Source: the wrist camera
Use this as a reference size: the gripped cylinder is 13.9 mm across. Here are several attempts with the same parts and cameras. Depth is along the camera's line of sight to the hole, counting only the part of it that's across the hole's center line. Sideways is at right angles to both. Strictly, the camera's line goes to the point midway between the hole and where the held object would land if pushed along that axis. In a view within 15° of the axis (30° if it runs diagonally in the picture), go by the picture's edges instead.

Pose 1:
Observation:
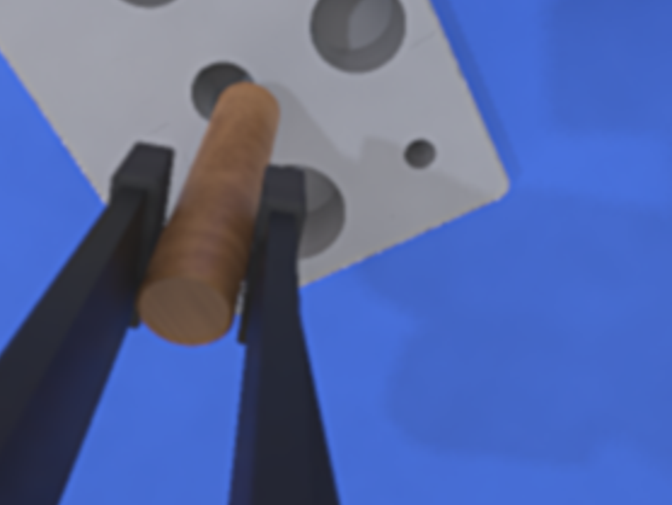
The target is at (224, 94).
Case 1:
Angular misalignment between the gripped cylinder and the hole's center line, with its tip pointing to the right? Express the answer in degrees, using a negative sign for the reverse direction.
1
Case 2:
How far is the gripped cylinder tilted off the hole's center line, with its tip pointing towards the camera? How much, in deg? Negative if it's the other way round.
10
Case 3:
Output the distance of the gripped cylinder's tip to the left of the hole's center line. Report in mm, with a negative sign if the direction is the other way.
-6.4

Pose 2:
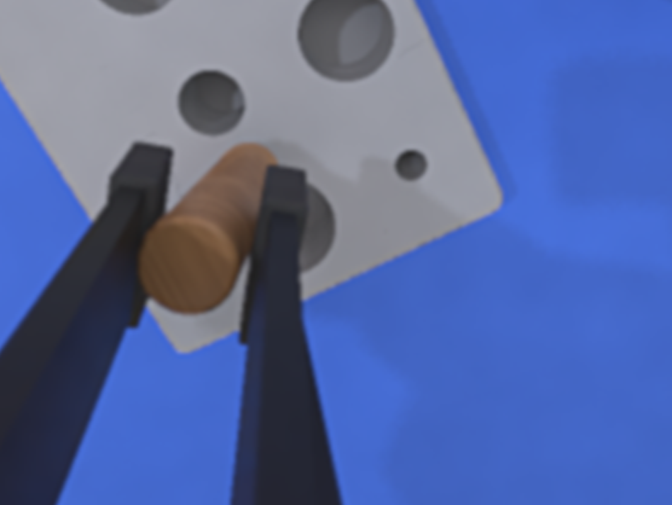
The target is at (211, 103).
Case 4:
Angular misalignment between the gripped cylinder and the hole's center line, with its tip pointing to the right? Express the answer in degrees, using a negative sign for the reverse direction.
5
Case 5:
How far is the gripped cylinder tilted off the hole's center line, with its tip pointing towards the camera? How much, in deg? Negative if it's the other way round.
-4
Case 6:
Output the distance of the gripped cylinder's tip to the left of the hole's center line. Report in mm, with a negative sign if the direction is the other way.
-13.9

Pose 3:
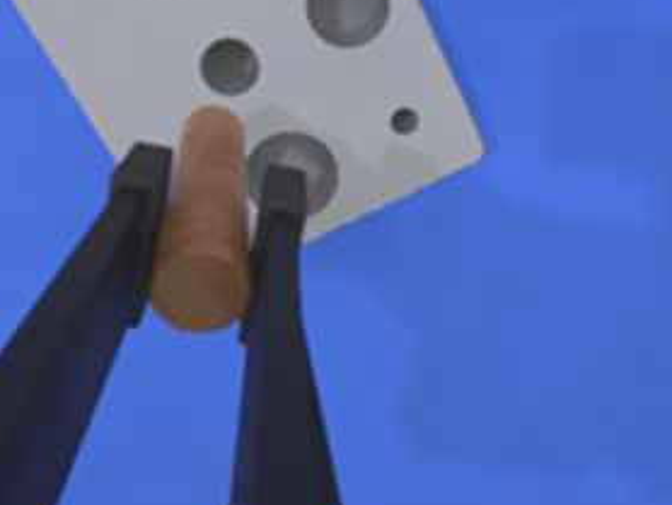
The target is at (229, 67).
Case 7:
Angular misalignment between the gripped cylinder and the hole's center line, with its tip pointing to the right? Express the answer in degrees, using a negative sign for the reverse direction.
-4
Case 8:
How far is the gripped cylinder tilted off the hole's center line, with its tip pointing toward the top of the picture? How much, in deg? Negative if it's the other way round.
3
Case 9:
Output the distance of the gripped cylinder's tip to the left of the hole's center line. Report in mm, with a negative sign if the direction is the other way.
1.4

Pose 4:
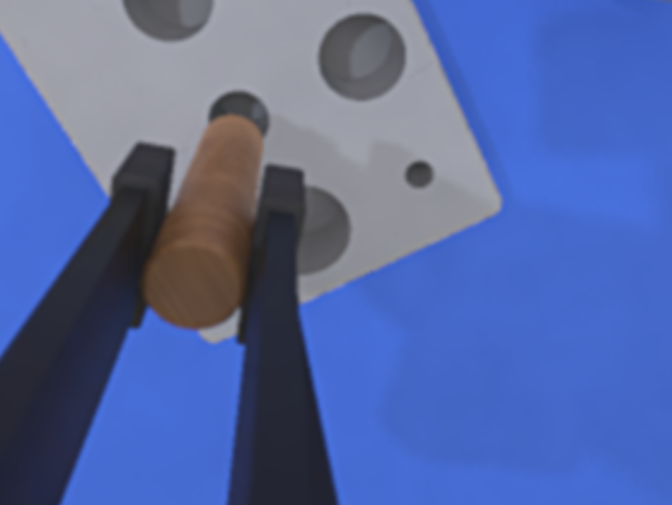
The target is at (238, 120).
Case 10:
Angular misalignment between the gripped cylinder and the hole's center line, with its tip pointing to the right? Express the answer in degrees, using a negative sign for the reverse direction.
0
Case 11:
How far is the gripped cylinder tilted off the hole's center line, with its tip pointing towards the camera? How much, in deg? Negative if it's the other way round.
0
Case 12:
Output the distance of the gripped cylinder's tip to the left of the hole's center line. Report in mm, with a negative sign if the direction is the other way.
0.0

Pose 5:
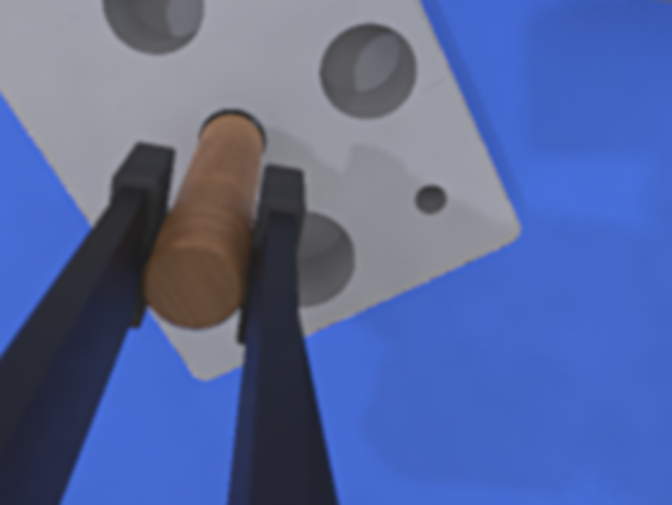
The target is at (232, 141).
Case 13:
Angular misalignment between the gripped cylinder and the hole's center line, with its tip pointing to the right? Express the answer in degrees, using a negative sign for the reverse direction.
0
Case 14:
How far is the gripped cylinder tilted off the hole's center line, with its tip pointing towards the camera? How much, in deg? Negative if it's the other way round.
0
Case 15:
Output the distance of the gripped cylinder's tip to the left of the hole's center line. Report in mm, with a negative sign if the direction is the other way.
0.0

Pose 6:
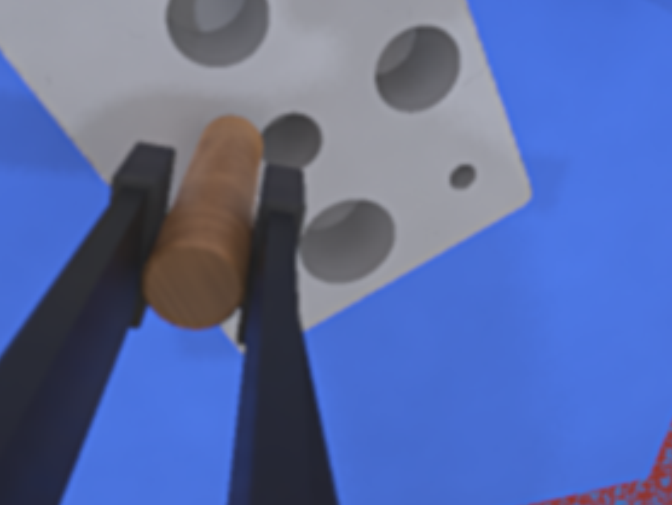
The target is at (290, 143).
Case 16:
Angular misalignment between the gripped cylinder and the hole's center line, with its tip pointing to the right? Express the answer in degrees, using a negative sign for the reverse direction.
10
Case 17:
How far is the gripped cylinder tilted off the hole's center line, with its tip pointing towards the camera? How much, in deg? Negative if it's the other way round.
-13
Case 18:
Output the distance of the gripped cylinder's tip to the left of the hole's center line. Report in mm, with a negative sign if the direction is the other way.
12.2
